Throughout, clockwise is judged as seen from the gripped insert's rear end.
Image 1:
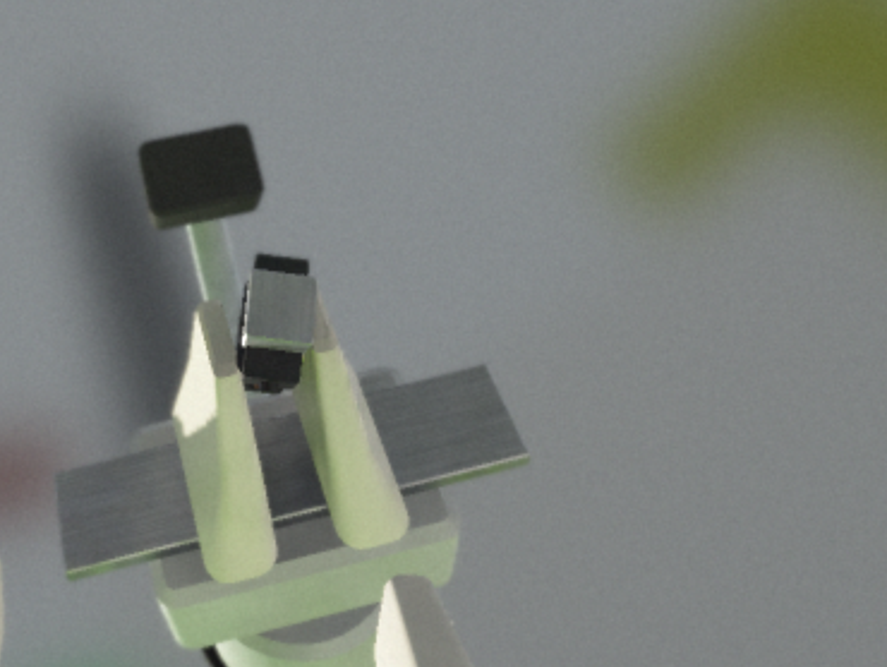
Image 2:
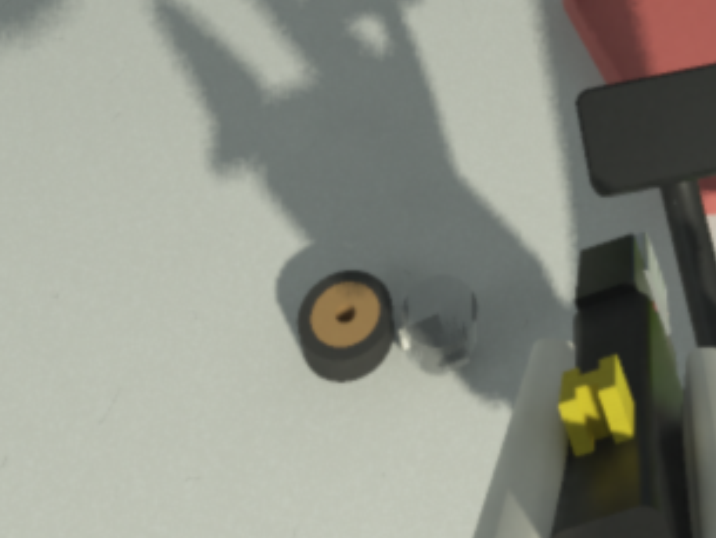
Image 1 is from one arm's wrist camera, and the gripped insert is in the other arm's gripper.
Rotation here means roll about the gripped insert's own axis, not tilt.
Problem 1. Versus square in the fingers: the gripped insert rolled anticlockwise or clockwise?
Anticlockwise

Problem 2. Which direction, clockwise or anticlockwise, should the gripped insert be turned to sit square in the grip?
Clockwise
